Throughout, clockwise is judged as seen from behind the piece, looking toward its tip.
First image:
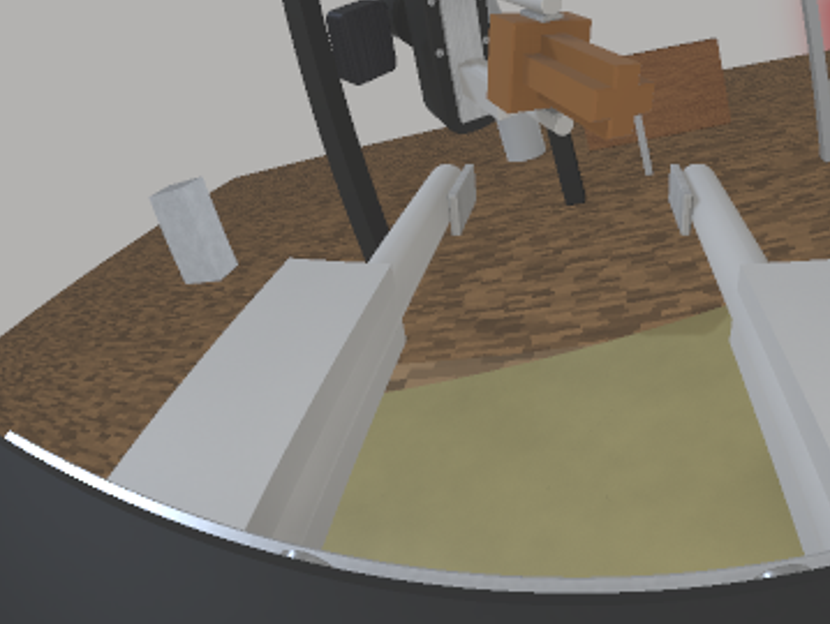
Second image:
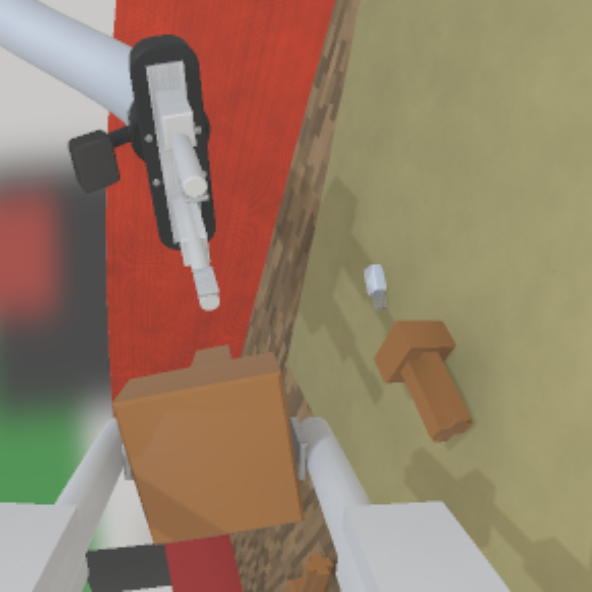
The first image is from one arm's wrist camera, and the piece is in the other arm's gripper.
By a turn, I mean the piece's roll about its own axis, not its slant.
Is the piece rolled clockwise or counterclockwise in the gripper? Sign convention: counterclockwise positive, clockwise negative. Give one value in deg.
11
